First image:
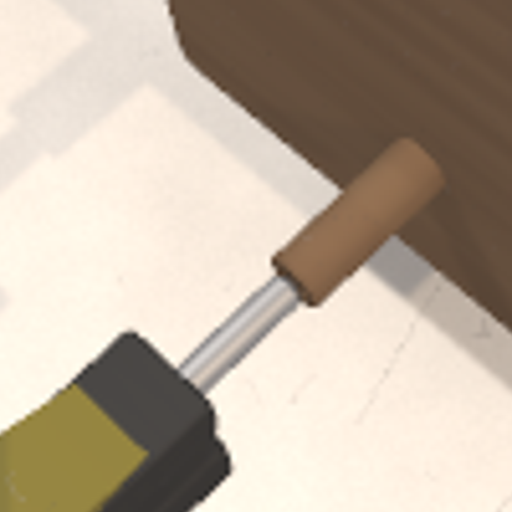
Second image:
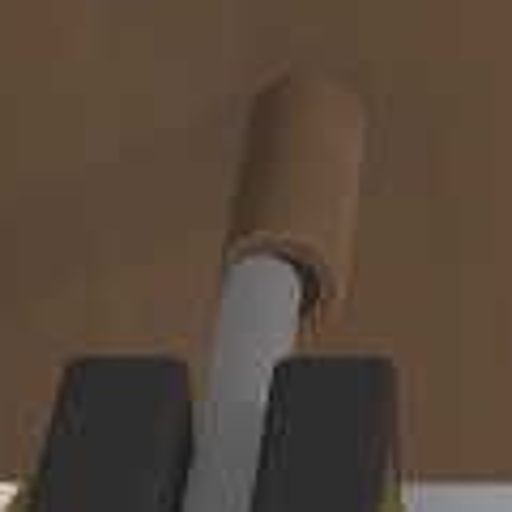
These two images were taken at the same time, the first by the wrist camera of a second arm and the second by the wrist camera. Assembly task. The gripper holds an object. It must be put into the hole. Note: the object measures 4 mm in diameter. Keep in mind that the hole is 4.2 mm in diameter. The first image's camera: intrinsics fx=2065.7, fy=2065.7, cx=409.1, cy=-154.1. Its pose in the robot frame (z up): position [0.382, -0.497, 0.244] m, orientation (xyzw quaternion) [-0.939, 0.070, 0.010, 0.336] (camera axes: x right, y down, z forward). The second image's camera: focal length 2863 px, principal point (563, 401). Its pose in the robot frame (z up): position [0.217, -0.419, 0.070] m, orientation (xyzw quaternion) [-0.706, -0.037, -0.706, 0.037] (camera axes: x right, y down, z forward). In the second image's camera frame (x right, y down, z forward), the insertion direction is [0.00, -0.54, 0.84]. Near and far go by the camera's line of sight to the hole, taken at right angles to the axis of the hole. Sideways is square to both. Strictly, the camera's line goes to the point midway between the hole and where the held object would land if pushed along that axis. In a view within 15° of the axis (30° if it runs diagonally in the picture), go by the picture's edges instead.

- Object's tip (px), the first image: (290, 286)
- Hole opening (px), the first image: (293, 284)
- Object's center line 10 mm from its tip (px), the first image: (218, 354)
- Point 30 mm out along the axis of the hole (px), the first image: (67, 497)
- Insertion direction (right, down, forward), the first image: [0.69, -0.59, 0.42]
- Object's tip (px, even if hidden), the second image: (264, 282)
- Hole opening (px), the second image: (281, 287)
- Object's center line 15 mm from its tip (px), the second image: (238, 437)
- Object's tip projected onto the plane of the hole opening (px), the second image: (264, 281)
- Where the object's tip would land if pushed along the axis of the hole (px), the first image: (291, 285)
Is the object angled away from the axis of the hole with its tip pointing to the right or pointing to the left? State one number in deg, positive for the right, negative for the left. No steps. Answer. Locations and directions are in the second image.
0
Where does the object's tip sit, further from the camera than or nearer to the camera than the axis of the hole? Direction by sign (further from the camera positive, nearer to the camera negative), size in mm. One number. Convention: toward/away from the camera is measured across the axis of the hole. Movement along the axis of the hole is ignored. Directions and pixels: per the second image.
-0.2
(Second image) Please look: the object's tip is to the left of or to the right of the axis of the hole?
Left
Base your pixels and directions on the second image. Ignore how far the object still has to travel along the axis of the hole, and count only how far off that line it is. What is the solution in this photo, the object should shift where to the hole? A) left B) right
B
